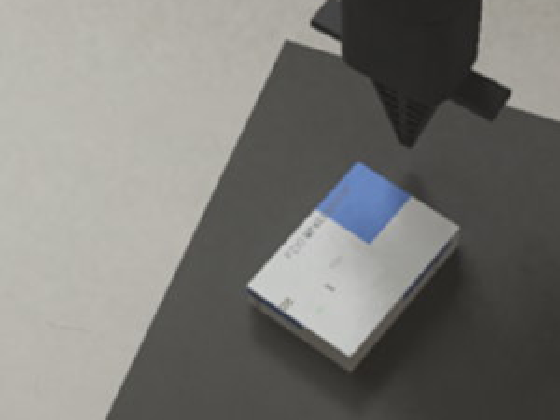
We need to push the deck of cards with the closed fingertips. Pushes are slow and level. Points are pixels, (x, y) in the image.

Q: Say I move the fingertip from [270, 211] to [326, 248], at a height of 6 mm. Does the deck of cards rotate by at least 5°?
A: No

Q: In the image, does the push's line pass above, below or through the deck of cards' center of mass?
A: Through it

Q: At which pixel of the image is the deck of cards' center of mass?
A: [354, 264]

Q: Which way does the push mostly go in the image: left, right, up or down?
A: right
